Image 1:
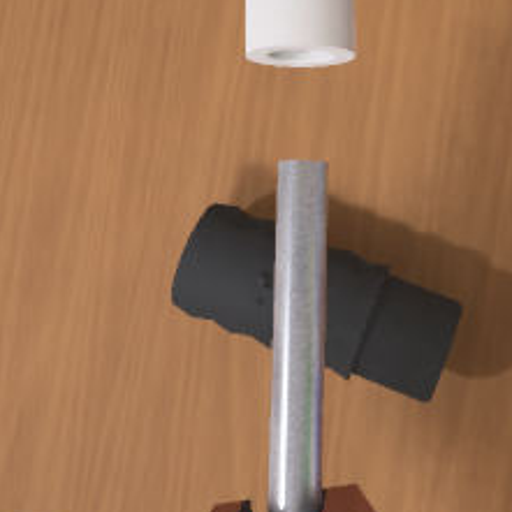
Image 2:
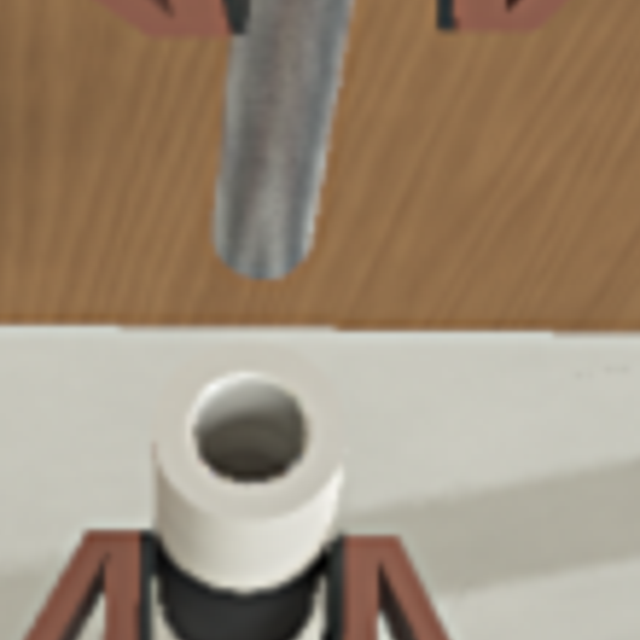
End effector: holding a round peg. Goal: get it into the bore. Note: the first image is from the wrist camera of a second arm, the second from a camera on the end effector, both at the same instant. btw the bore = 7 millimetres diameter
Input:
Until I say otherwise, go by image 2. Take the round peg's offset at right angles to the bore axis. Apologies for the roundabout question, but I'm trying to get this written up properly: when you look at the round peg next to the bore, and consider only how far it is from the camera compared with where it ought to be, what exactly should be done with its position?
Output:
Move it closer to the camera

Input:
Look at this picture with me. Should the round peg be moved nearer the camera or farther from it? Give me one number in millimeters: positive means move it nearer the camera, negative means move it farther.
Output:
+8 mm
